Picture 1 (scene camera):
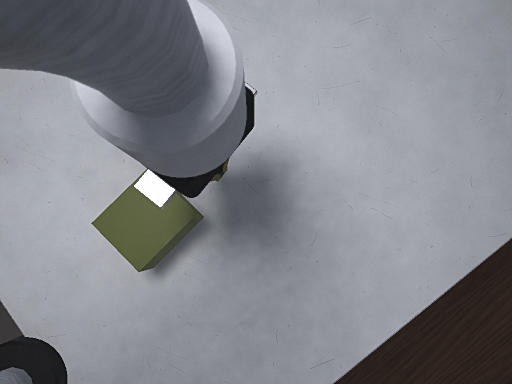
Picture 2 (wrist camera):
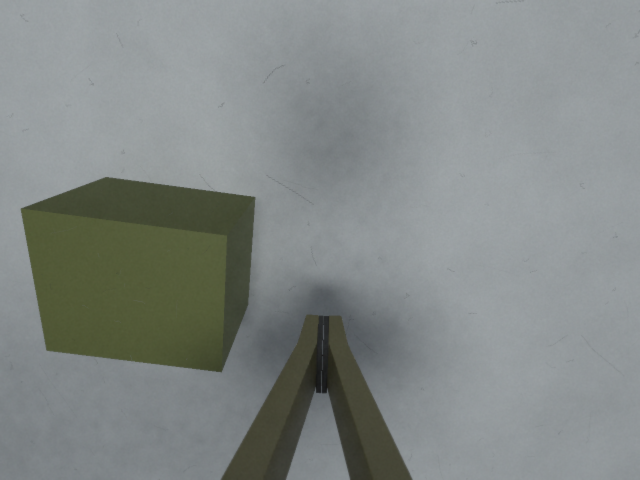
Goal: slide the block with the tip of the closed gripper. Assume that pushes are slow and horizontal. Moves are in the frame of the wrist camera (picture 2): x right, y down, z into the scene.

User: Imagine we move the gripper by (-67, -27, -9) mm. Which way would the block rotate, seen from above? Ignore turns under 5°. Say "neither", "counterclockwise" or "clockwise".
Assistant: counterclockwise

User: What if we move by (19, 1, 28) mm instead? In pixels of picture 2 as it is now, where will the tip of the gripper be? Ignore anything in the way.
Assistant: (359, 323)
